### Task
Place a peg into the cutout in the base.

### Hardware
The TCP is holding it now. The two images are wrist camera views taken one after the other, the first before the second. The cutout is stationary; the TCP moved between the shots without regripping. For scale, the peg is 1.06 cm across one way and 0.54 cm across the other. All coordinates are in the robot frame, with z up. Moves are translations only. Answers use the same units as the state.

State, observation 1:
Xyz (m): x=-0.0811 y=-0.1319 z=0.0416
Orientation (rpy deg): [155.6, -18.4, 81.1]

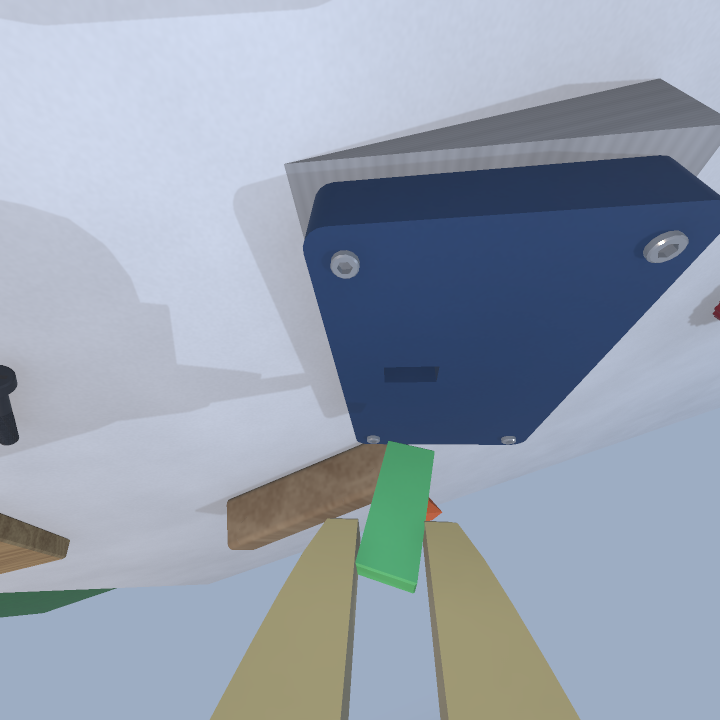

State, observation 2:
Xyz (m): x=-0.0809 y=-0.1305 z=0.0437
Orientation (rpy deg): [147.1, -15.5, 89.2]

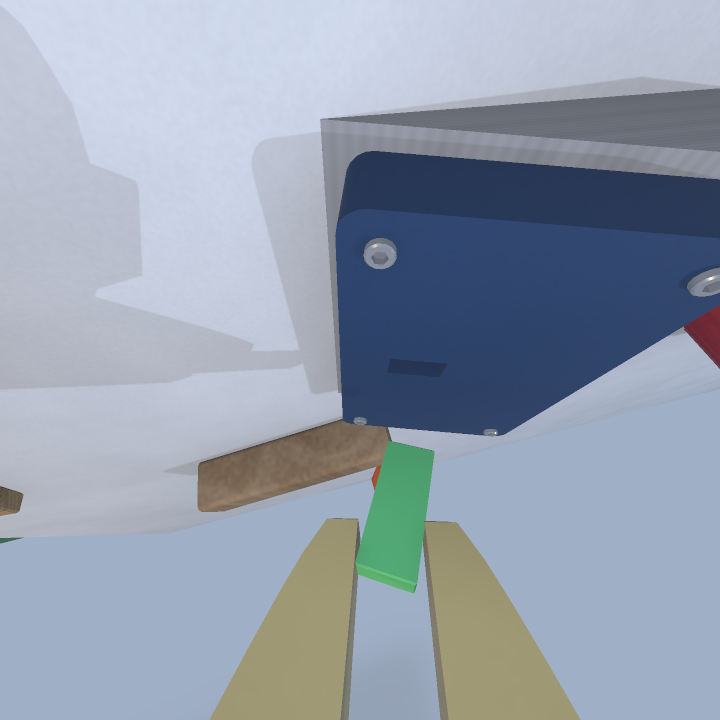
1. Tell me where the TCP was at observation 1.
x=-0.0811 y=-0.1319 z=0.0416
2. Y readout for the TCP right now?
-0.1305
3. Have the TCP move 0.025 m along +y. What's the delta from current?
x=0.0000 y=0.0250 z=0.0000
